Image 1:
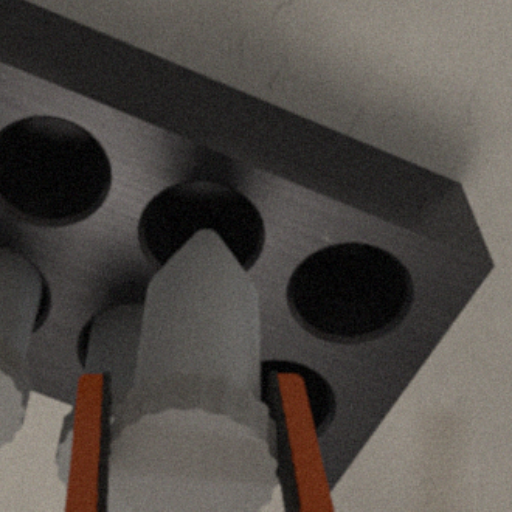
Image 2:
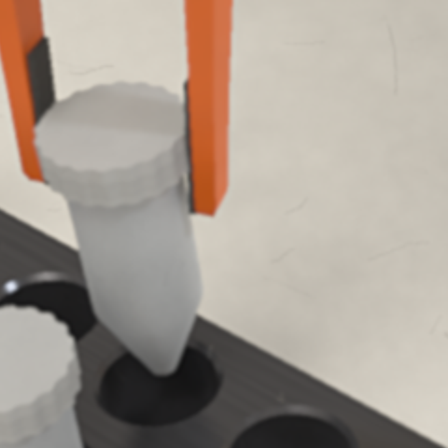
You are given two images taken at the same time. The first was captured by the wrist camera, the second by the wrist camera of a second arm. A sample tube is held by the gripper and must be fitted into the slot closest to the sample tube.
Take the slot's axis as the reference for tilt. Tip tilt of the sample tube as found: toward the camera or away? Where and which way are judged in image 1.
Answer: As found, the tip is tilted 1.7° toward the camera.

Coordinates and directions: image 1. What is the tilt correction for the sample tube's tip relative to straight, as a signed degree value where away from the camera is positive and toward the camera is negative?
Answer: +1.7°

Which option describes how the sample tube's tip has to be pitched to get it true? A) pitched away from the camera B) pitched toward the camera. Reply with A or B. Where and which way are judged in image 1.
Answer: A

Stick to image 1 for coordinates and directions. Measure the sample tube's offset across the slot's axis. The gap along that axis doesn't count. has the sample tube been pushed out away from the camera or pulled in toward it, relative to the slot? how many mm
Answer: pulled in toward the camera, 0.9 mm

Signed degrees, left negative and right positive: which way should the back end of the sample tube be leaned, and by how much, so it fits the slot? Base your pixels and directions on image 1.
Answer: +1.6°

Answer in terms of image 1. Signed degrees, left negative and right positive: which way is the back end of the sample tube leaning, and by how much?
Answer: -1.6°

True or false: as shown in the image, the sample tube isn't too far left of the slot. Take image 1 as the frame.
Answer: True
